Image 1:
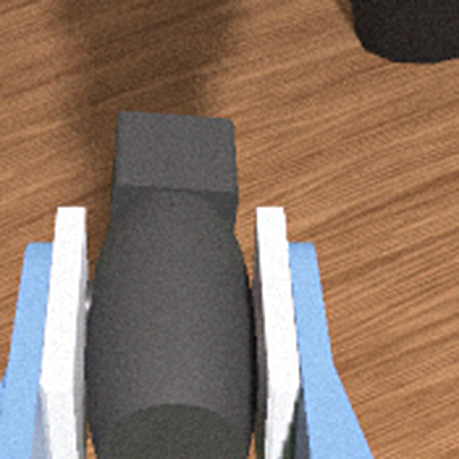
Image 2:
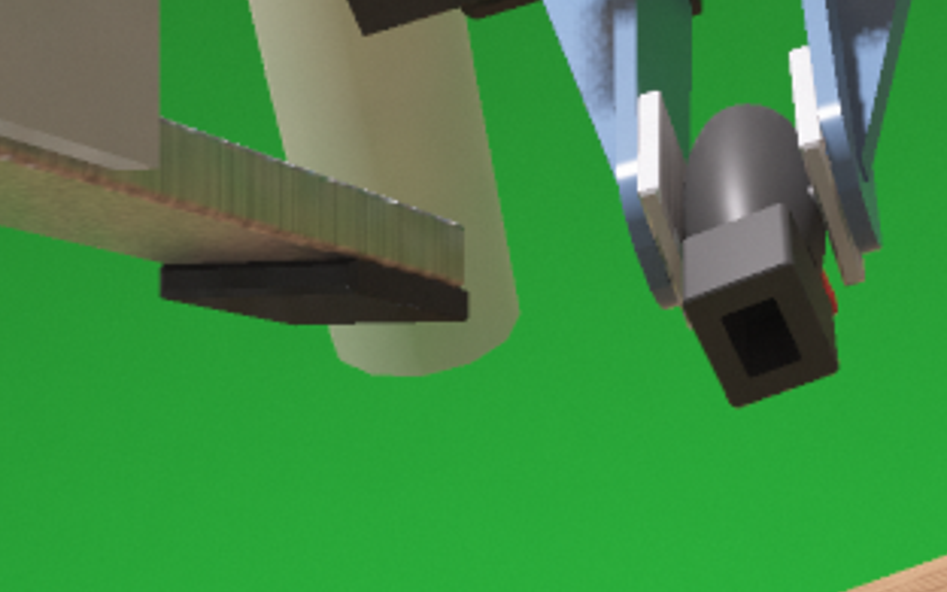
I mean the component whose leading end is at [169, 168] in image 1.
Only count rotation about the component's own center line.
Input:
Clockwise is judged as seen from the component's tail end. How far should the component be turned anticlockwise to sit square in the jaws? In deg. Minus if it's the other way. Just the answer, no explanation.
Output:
5.1
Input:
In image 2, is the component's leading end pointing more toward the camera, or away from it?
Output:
Toward
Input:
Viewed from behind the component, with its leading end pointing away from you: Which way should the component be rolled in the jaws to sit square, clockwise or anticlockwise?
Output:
Anticlockwise
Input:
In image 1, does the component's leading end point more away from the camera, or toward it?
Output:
Away
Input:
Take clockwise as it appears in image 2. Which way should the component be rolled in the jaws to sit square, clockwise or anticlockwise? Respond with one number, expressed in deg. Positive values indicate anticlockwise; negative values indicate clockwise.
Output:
-5.1
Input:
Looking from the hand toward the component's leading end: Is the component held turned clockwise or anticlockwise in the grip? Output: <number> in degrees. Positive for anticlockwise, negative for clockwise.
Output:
-5.1
